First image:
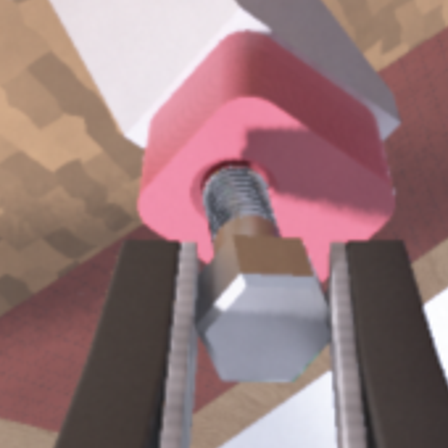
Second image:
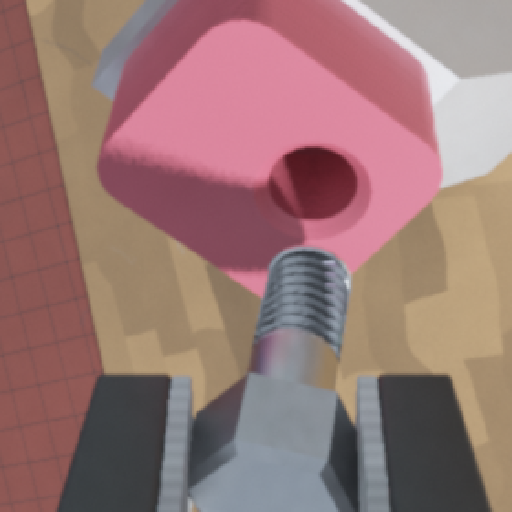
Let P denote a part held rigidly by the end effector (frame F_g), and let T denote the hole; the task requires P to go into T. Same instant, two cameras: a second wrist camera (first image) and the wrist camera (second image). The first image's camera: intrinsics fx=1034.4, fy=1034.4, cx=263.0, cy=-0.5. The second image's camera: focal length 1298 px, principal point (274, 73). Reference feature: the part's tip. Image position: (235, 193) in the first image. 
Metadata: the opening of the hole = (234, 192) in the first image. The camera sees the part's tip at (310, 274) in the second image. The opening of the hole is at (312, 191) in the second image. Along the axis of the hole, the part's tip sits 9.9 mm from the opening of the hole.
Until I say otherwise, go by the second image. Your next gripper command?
Tilt the part's back end 7° right and 6° to the near side, pivoting on its tip. Shift the part 7 mm to the near side. Then push it straight in.
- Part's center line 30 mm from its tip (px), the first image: (259, 295)
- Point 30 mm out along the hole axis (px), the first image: (235, 303)
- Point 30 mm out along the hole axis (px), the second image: (311, 328)
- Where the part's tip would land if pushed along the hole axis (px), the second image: (310, 232)
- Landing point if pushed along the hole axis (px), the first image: (234, 161)
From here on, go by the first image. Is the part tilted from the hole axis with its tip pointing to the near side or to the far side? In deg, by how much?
Far side, 6°
